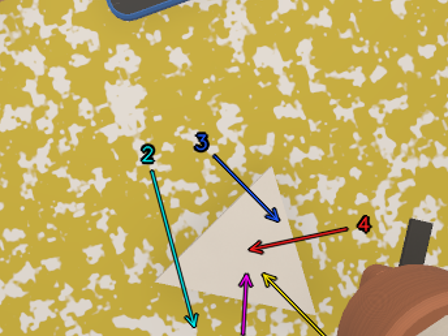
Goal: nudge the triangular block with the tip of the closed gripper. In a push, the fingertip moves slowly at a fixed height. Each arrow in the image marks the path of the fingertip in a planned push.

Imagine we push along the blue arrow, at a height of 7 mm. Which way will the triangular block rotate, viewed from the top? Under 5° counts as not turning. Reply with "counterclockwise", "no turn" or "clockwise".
clockwise
